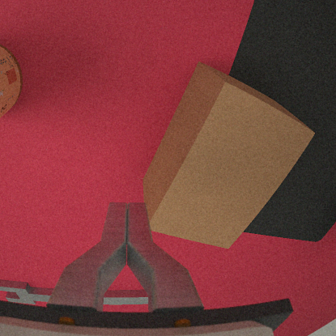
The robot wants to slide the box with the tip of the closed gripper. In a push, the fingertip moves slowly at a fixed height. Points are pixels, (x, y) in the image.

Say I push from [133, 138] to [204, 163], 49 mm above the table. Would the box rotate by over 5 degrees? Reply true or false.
false
